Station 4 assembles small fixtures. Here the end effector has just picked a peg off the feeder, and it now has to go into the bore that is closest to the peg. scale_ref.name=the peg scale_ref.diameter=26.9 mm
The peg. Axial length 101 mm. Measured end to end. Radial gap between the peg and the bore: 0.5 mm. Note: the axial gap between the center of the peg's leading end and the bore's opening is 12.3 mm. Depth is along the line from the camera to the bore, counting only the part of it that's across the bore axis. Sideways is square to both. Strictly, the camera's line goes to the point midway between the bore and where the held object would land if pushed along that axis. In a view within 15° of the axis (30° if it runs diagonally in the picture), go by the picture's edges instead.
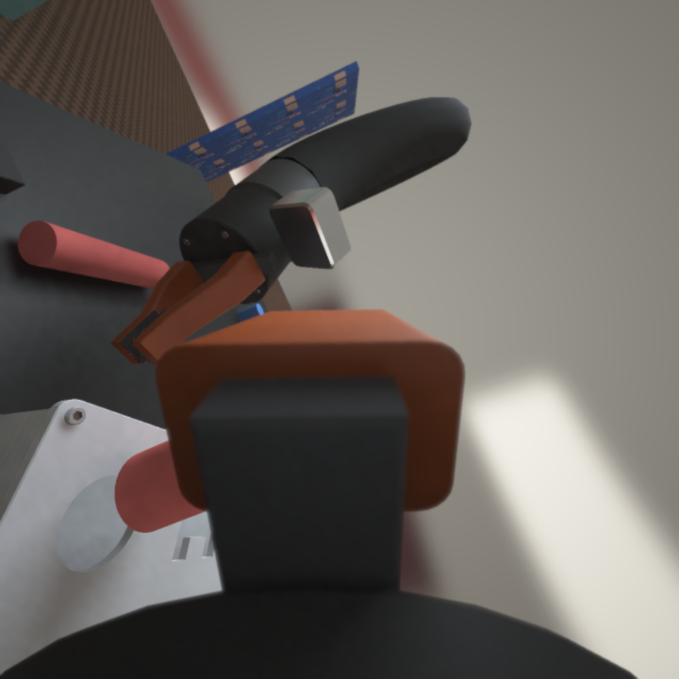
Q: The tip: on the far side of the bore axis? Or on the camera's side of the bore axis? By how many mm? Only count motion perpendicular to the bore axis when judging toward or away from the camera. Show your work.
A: Tip at (149, 489), bore at (103, 520)
Gap along the axis ≈ 12.3 mm
Pushed straight in, it lands at (122, 490)
Its miss has a component of 10.6 px away from the camera
Scale that way ≈ 2.58 px/mm
Offset = 10.6 / 2.58 = 4.1 mm
Final answer: Far side, 4.1 mm

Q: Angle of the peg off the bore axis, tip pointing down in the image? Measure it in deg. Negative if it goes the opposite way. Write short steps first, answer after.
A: Tip at (149, 489)
10 mm back along its center line: (173, 480)
If it were straight, that would be at (173, 488)
The difference has a component of 9.1 px up in the image
At about 3.26 px/mm, that's 9.1 / 3.26 = 2.8 mm
Its tail end leans asin(2.8 / 10) = 16° that way, so its tip points down in the image
Final answer: +16

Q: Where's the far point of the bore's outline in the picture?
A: (137, 518)

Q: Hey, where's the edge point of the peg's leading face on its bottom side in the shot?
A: (147, 532)

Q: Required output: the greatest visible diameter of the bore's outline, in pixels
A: 107 px

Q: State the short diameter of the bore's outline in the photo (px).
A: 68 px

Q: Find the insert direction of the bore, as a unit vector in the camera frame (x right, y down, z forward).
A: [-0.96, 0.15, 0.26]

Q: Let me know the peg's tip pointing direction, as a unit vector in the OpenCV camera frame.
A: [-0.90, 0.40, 0.14]

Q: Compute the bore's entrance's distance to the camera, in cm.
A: 14.7 cm

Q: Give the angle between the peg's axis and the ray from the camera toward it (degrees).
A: 45°

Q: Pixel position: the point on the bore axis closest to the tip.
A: (132, 520)

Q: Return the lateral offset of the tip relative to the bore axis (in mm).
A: 10.1 mm
